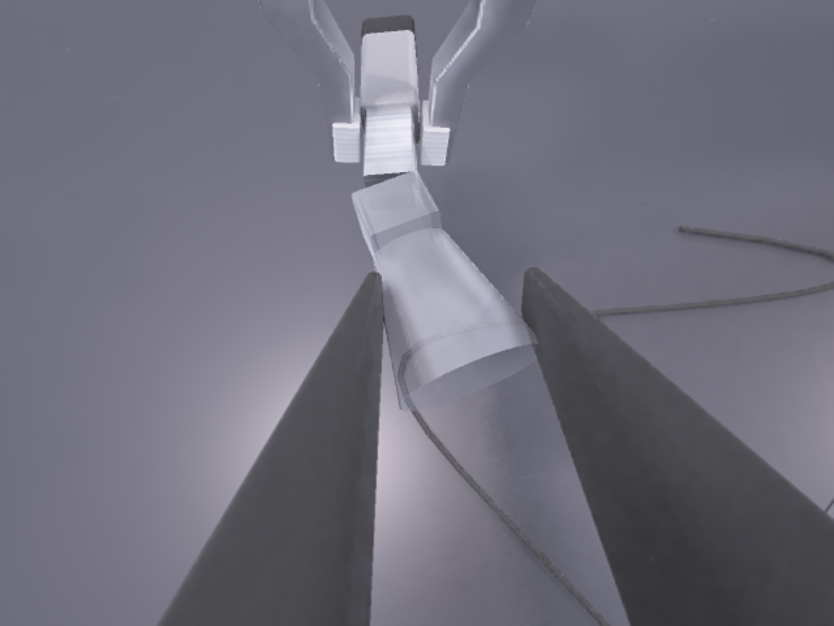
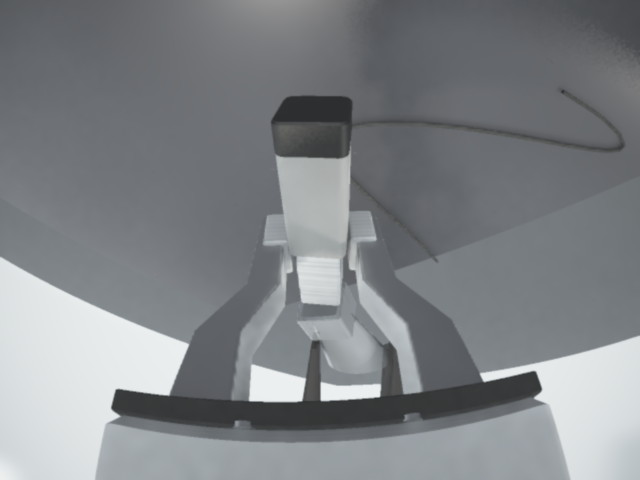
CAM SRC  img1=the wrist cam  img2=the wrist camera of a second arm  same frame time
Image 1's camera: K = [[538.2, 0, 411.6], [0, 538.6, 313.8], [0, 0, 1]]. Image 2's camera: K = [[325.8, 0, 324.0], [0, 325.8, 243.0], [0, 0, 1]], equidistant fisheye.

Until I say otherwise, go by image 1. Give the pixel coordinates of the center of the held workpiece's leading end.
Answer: (389, 204)
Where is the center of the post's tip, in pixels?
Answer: (391, 191)
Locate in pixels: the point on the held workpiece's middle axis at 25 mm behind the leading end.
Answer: (420, 269)
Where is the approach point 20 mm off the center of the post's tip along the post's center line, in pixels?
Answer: (392, 245)
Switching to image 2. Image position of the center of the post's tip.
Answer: (322, 288)
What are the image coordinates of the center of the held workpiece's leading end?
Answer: (320, 300)
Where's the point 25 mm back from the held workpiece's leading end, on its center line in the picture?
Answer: (340, 329)
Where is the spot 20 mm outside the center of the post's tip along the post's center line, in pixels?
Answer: (323, 314)
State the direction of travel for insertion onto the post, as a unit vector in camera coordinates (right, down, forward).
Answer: [-0.02, -0.69, -0.72]
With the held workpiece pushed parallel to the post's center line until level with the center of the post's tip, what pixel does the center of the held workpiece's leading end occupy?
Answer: (320, 291)
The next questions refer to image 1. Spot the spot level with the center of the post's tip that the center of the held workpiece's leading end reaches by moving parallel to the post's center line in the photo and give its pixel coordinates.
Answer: (389, 188)
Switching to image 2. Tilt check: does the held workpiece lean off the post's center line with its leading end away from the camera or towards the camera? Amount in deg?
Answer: 4° away
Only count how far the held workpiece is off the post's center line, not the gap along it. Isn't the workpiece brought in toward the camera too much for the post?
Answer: Yes
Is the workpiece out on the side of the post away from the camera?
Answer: No
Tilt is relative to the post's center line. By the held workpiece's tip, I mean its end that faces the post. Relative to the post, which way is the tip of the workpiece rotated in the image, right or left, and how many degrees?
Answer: Left, 19 degrees
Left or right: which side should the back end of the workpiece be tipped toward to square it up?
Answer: Left
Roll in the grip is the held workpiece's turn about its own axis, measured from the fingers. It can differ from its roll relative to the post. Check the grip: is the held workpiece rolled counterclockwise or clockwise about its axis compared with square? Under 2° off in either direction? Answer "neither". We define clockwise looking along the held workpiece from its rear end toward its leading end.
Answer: Counterclockwise
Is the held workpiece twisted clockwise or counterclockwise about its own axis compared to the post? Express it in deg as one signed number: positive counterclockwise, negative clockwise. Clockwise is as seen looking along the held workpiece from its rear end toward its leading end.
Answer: 2
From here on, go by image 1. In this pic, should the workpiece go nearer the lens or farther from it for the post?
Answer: Farther
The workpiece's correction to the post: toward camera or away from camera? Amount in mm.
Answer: Away from camera, 1.4 mm.
